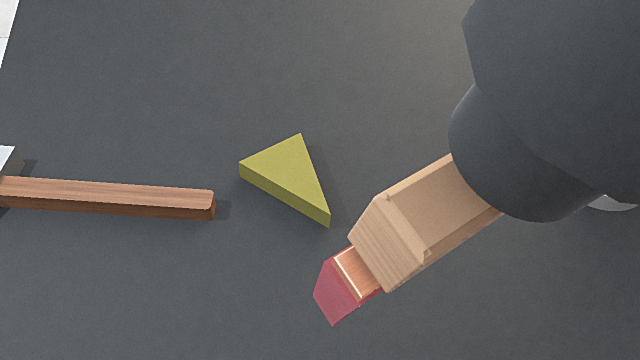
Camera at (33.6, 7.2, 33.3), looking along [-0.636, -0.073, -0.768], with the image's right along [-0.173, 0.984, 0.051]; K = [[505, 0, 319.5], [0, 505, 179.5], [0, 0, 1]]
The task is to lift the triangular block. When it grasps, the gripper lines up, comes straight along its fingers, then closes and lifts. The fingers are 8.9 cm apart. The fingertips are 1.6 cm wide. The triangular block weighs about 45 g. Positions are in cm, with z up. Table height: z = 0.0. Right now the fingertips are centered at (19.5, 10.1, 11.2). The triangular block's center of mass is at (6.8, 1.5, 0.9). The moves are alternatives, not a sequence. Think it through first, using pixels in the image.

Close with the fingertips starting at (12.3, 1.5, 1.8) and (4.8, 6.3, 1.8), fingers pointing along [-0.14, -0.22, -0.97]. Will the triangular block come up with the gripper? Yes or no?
Open fingertips: (273, 222) and (349, 160)
Their height above the table: 1.8 cm
Way in: clear.
The fingers overlap it by 0.3 cm from their tips.
They meet a corner or a slope.
That's too steep for friction to hold.
Answer: No

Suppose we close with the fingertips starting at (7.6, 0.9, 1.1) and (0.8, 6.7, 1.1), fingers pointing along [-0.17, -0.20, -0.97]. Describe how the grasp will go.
Open fingertips: (279, 180) and (359, 134)
Their height above the table: 1.1 cm
Way in: a finger hits the triangular block at (282, 183).
Answer: A finger hits the triangular block on the way in.
